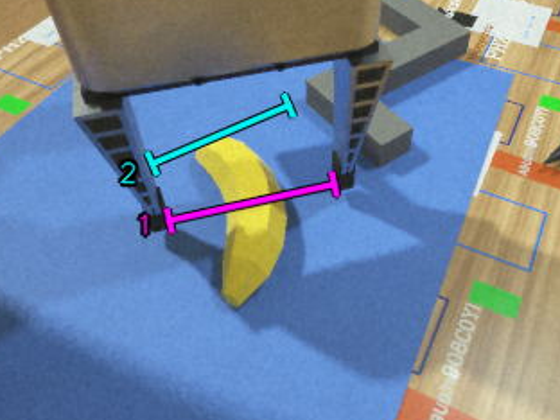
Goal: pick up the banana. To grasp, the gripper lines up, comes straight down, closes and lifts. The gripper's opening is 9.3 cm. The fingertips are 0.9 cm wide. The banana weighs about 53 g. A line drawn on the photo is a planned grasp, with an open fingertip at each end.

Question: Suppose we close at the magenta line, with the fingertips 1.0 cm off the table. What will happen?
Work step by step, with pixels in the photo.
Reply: Open fingertips: [169, 220] and [334, 184]
Way in: clear.
The fingers overlap it by 1.7 cm from their tips.
Width at the pads: 3.1 cm
Once gripped, the pads press on it head-on.
Weight: about 53 g
Center of mass: [245, 201], 0.5 cm horizontally from the middle of where it's gripped
The pads can hold that.
Answer: It's held firmly, and lifts cleanly.
